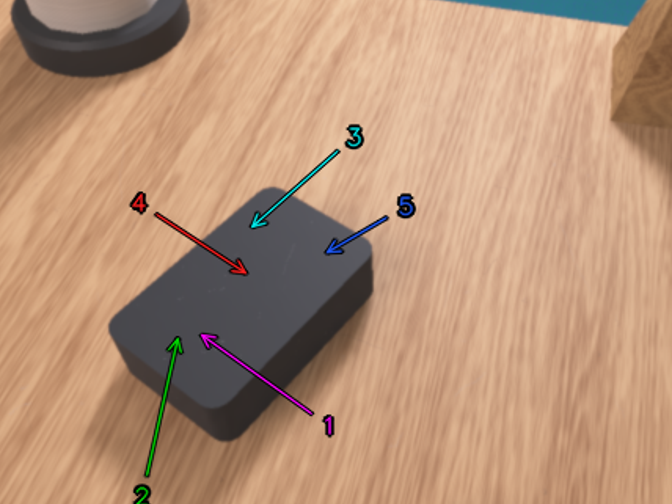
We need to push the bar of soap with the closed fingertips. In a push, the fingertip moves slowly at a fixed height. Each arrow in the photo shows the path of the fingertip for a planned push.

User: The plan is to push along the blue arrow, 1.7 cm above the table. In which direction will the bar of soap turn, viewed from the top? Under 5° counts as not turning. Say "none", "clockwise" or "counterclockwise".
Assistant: none

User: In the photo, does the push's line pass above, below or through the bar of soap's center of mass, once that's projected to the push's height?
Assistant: Through it

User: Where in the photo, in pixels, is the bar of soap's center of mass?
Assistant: (250, 305)

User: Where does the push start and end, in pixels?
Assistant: From (386, 217) to (327, 252)
